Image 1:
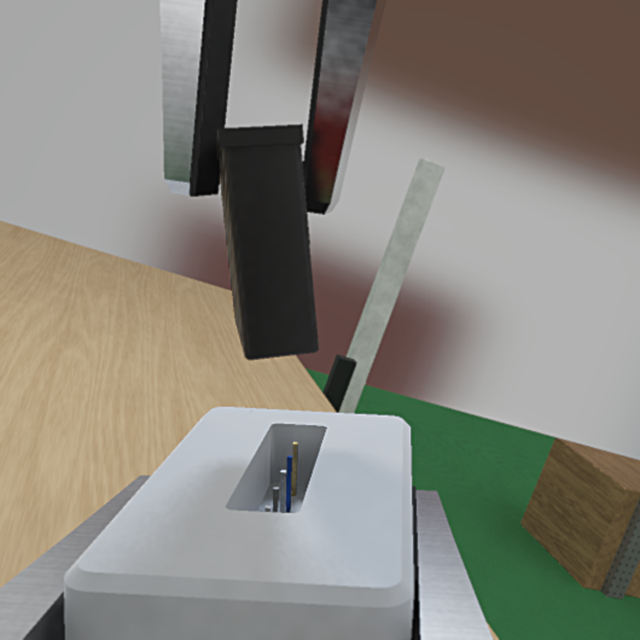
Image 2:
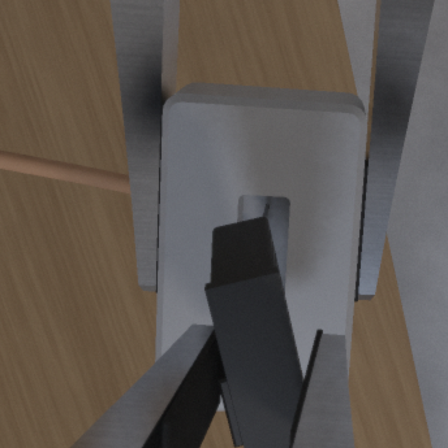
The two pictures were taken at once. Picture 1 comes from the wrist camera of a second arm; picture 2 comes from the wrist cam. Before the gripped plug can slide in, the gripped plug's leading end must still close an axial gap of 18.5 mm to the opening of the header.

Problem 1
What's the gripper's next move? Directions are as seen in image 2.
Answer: Tilt the gripped plug's back end 7 degrees left, pivoting on its leading end. Roll it 15 degrees clockwise, as seen from its back end. Move the gripped plug 0.15 cm left and 0.23 cm away from the camera. Then guide it straight in.

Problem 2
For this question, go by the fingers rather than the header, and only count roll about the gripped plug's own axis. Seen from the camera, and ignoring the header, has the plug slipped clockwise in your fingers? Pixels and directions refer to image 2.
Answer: No

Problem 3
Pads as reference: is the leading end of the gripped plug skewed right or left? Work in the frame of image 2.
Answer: Left

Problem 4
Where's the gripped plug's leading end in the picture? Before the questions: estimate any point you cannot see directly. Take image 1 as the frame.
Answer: (271, 334)

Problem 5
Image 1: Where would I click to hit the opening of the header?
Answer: (283, 461)

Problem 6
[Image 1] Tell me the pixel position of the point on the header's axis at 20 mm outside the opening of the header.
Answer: (287, 321)

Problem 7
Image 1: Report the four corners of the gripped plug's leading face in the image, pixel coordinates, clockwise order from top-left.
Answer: (234, 321), (290, 315), (320, 352), (245, 361)

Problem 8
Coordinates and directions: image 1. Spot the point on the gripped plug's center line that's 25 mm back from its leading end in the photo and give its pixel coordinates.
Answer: (252, 144)

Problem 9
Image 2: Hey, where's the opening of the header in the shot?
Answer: (259, 285)

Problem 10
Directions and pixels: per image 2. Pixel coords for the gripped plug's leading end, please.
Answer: (262, 318)

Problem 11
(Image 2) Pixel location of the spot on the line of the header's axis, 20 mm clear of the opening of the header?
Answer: (248, 333)

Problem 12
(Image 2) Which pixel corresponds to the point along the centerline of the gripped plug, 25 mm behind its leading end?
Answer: (270, 401)

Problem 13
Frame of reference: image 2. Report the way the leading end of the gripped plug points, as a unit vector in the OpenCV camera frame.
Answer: [-0.22, -0.21, 0.95]

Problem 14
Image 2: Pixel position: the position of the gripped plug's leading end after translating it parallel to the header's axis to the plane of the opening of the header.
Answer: (270, 275)

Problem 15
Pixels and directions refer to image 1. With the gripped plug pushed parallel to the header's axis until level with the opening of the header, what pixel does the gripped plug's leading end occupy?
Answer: (267, 465)

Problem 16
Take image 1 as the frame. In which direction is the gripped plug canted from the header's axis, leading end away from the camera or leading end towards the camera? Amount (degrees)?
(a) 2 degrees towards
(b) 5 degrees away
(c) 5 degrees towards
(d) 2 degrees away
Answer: a

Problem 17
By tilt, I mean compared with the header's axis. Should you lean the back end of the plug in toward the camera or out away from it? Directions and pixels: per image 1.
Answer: toward
